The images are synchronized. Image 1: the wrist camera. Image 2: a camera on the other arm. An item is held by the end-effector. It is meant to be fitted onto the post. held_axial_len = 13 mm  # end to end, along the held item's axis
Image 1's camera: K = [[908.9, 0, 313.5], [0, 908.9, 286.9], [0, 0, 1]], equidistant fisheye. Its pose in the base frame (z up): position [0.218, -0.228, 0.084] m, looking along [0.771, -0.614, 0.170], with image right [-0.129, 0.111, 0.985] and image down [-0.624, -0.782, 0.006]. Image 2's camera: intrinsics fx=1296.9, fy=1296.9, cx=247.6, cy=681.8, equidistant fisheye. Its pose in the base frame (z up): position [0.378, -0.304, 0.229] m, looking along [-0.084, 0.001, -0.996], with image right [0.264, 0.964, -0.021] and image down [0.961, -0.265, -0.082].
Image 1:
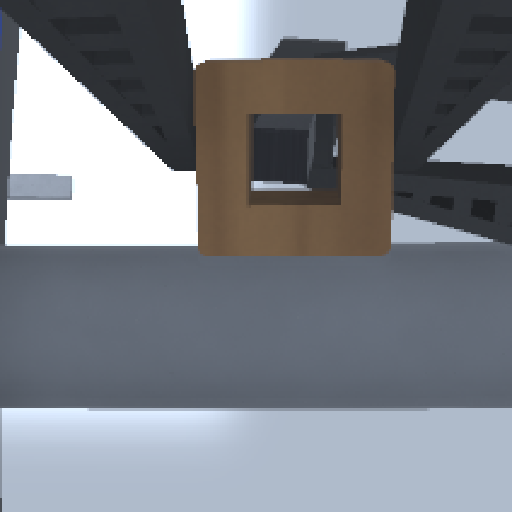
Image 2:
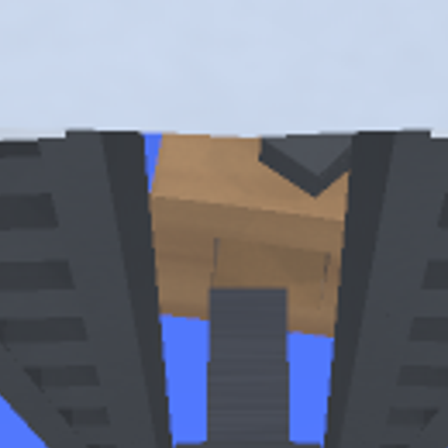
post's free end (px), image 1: (279, 156)
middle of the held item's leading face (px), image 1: (294, 147)
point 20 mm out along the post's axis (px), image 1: (263, 198)
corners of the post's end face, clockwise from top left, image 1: (255, 131), (304, 134), (302, 181), (254, 178)
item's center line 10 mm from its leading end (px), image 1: (294, 157)
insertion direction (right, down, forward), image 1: [0.06, -0.39, 0.92]
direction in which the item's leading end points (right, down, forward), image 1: [-0.02, -0.27, 0.96]
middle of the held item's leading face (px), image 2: (269, 274)
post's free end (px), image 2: (248, 305)
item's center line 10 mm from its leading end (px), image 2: (280, 196)
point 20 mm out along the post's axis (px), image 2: (248, 161)
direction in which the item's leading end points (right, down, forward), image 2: [-0.13, 0.97, -0.22]
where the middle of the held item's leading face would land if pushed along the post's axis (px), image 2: (269, 293)
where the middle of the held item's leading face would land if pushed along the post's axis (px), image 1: (295, 143)
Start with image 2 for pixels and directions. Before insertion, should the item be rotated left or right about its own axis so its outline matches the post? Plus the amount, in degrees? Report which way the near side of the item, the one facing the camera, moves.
left, 3.0°
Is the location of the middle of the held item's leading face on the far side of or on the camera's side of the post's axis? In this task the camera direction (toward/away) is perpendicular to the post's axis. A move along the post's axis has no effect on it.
camera's side
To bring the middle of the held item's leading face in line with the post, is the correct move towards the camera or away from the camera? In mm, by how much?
away, 2 mm
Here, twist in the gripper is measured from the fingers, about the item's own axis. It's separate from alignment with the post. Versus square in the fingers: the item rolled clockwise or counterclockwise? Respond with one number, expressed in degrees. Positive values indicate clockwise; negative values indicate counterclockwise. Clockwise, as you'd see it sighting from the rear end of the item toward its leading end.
0.0
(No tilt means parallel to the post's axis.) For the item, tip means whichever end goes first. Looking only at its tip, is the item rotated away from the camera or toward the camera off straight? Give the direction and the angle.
Away from the camera, 4.3°
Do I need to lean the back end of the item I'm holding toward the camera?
No.
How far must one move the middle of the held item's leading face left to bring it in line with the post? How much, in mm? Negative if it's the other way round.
+2
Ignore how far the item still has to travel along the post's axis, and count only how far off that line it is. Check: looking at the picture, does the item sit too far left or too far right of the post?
Too far right
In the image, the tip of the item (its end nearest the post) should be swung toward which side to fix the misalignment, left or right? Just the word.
right
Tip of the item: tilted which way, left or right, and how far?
7.4° to the left
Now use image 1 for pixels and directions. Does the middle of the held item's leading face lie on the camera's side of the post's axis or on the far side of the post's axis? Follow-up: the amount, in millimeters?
camera's side, 3 mm
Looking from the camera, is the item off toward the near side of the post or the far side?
Near side
